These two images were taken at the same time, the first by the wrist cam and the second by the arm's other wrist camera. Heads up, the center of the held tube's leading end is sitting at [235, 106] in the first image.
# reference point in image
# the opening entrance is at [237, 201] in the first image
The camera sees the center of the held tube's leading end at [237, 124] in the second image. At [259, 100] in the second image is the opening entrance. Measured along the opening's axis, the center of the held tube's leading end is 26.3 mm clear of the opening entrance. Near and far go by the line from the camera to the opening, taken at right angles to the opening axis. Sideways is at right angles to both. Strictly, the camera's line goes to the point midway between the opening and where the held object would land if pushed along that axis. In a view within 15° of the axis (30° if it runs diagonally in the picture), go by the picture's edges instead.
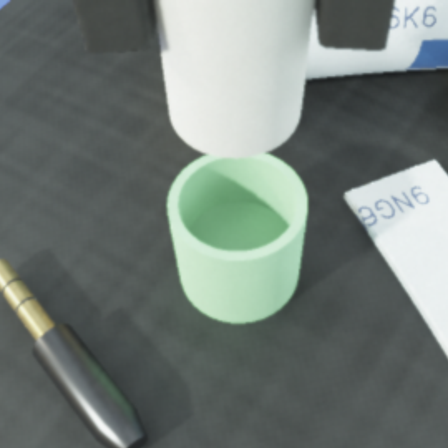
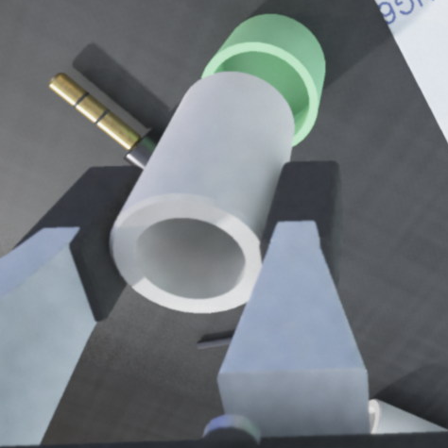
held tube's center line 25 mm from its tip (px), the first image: [234, 13]
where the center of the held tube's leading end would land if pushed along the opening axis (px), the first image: [237, 186]
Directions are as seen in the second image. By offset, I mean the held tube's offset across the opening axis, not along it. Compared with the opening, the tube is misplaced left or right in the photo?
Left
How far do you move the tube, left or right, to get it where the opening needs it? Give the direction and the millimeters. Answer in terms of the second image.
2.2 mm right
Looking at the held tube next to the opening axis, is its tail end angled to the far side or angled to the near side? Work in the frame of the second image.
far side
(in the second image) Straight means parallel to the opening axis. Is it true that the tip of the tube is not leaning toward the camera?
No
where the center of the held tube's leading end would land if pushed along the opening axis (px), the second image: [256, 85]
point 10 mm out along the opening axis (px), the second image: [253, 114]
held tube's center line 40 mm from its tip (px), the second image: [200, 234]
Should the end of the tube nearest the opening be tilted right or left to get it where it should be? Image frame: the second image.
right
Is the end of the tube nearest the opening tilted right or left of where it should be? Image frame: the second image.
left
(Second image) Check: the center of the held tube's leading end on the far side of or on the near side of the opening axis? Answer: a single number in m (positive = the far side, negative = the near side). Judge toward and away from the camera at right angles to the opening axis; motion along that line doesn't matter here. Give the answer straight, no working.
-0.0037
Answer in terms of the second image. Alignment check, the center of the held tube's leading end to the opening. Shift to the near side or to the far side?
far side
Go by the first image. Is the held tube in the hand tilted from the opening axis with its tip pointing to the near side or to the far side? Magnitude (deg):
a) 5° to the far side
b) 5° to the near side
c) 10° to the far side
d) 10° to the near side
a
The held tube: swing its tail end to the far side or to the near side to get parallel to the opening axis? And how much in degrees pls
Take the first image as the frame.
far side, 5°
